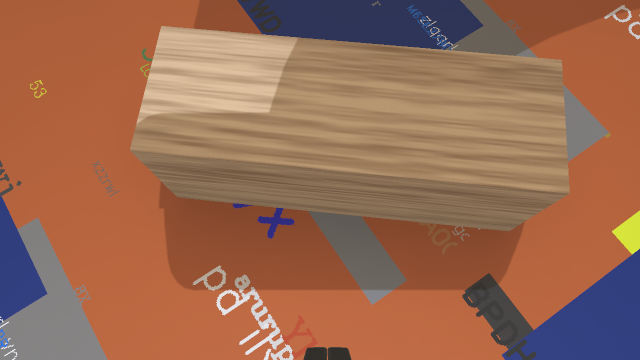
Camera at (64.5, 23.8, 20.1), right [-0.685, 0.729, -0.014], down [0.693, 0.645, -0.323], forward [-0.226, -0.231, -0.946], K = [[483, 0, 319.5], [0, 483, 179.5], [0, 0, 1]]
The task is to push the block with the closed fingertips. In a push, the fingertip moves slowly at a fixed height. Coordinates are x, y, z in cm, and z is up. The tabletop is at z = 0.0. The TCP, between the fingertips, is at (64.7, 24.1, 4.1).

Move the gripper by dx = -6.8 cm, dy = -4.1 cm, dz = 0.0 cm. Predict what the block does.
It slides, and turns counterclockwise by about 15° (seen from above).

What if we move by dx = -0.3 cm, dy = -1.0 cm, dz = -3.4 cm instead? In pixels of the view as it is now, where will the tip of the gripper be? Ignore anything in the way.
(313, 329)

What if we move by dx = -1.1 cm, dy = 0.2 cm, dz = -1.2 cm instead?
(353, 335)

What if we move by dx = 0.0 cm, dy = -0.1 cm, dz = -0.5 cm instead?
(324, 353)

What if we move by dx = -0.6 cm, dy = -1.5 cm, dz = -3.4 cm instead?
(308, 314)

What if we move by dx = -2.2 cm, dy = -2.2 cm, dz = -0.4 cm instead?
(324, 260)

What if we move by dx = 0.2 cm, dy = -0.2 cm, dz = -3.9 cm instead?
(320, 353)
